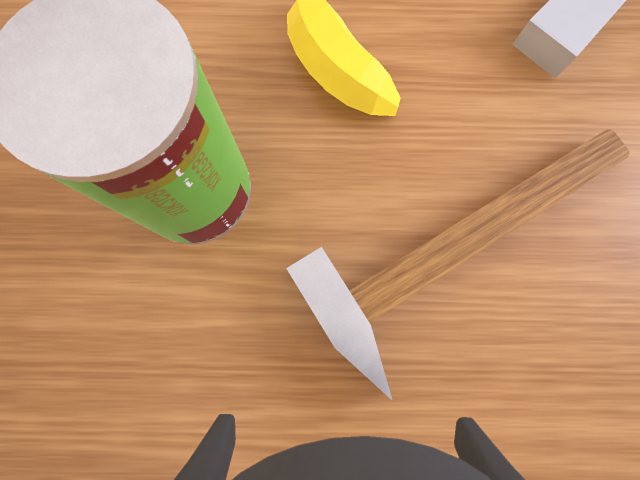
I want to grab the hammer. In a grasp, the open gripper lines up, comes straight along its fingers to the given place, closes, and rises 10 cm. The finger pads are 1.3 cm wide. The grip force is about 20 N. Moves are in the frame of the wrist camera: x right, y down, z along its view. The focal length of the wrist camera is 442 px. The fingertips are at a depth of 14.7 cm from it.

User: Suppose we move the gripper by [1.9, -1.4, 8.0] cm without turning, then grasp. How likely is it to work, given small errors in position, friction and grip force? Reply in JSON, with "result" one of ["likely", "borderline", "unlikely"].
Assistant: {"result": "borderline"}
